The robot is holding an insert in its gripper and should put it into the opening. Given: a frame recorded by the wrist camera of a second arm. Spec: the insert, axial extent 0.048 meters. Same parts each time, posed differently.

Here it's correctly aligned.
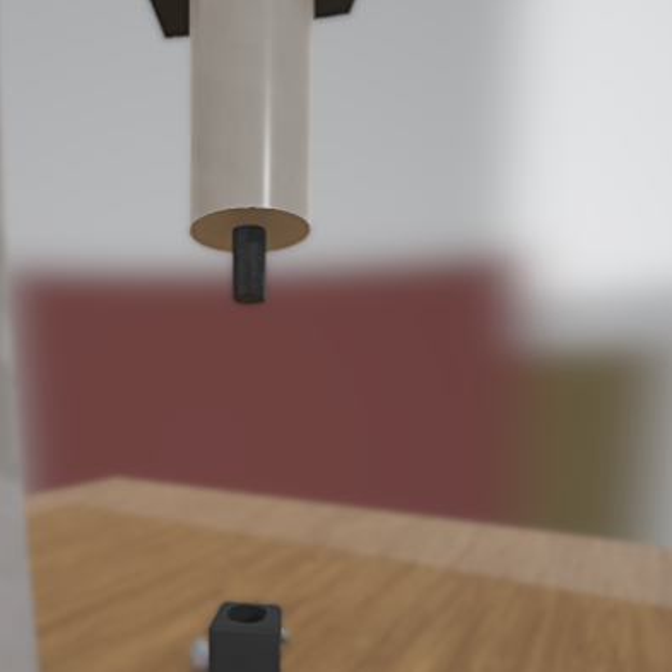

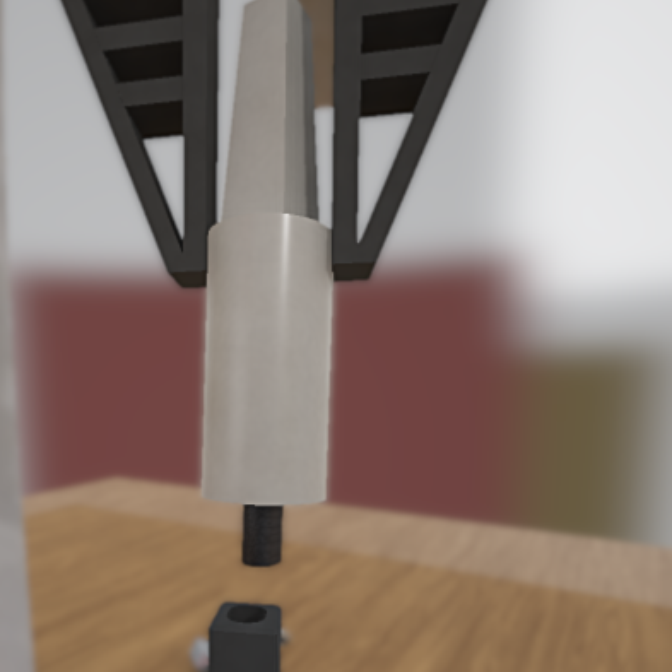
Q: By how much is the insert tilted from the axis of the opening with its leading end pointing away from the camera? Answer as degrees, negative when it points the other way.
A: -1

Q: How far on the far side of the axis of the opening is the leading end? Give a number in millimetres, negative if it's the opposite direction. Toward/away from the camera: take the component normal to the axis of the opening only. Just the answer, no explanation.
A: -1.0

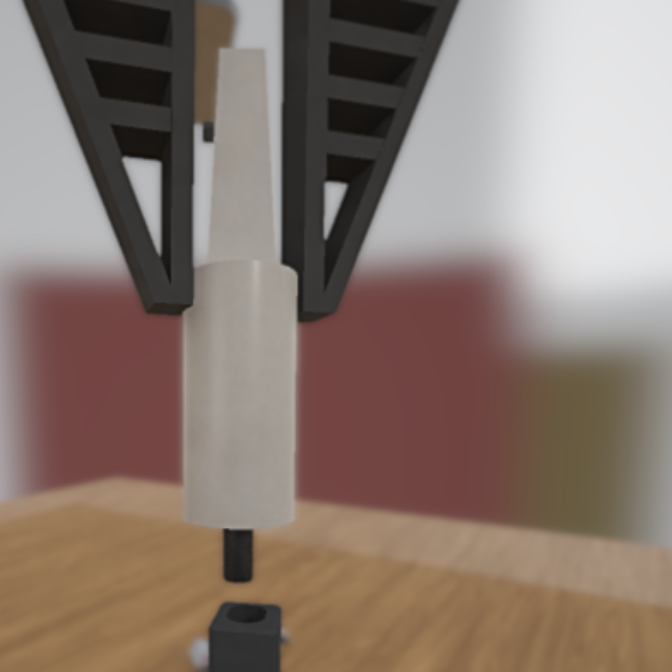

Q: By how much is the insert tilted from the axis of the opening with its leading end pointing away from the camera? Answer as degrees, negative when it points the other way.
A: 0

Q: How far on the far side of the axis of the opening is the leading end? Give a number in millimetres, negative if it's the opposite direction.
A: +3.0

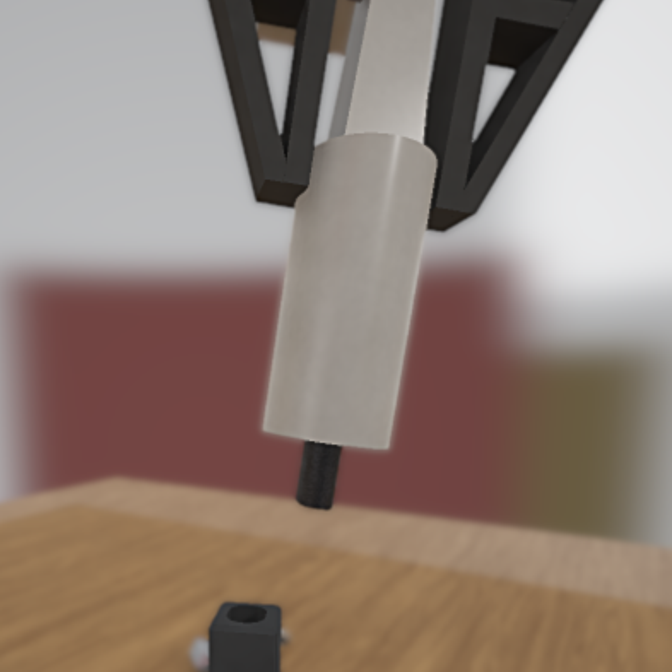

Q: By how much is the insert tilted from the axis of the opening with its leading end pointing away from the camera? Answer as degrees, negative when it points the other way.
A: +2

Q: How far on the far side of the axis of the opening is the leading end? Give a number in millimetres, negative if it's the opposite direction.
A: -1.0

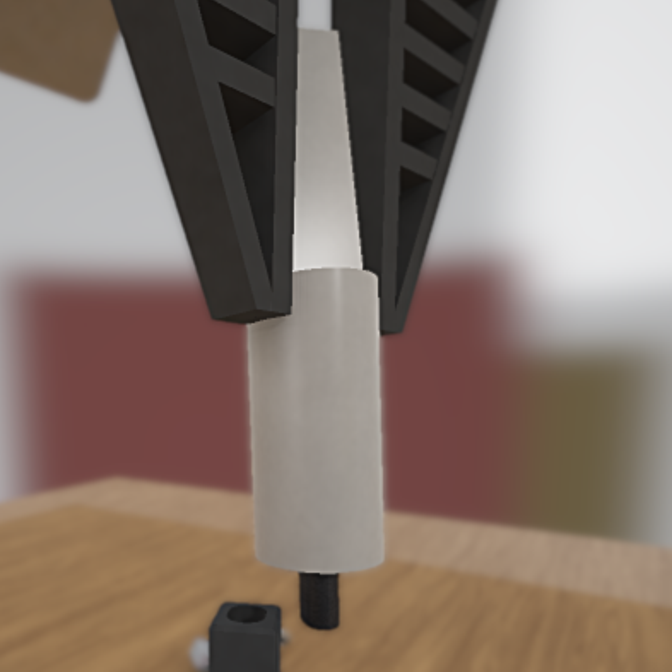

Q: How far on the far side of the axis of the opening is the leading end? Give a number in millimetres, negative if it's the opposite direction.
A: -1.9

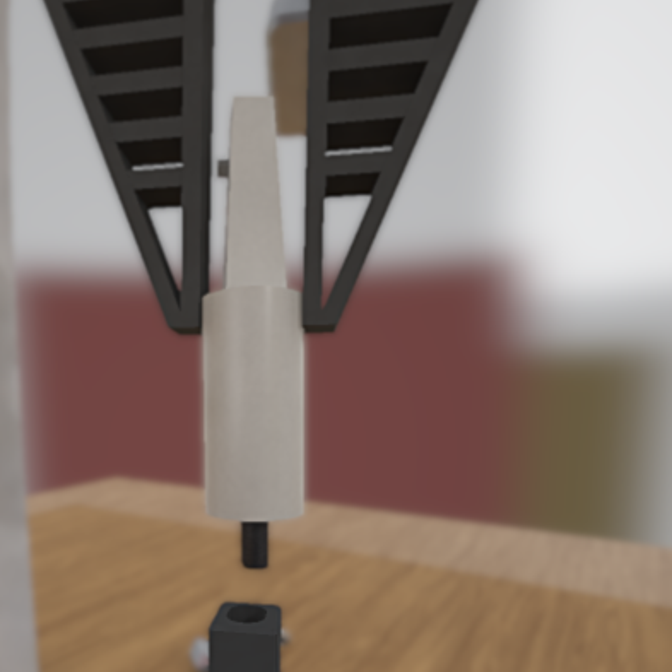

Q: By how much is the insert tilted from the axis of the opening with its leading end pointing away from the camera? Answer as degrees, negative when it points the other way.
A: +1

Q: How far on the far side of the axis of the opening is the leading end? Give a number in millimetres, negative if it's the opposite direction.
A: +9.8

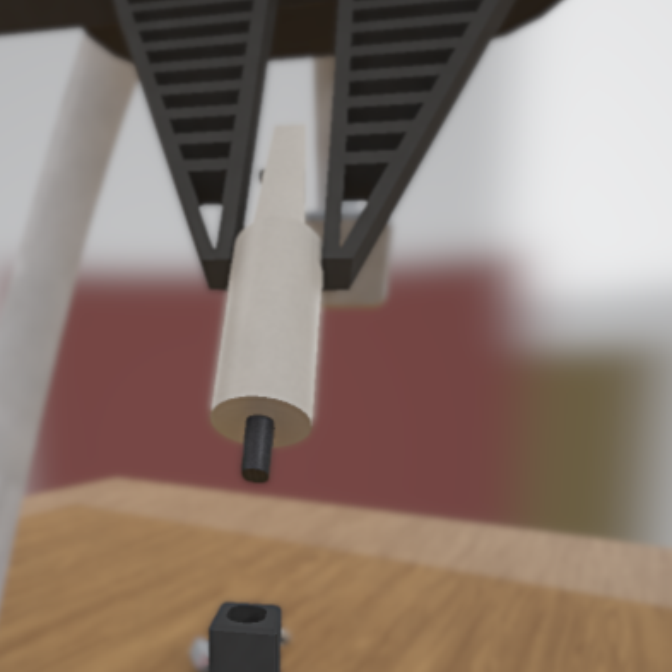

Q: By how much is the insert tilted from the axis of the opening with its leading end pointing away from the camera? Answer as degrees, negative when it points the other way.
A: -26

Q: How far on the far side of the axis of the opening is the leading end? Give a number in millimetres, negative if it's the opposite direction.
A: +5.5
